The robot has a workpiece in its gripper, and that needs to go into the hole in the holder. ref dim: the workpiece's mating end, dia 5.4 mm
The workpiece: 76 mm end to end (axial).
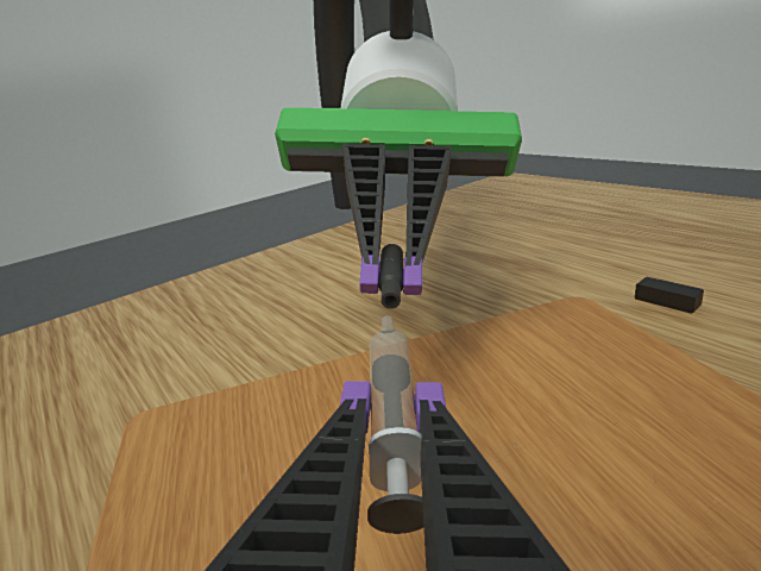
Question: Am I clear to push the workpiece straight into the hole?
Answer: No. Swing the workpiece's tail end 3.8° to the left and 5.1° nearer to the camera, pivoting on its tip. Move the workpiece 1.1 mm to the right and 9.3 mm further from the camera. Then slide it straight in.
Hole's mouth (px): (390, 300)
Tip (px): (387, 320)
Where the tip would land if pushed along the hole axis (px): (388, 282)
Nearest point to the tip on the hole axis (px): (389, 340)
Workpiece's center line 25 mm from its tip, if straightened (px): (385, 364)
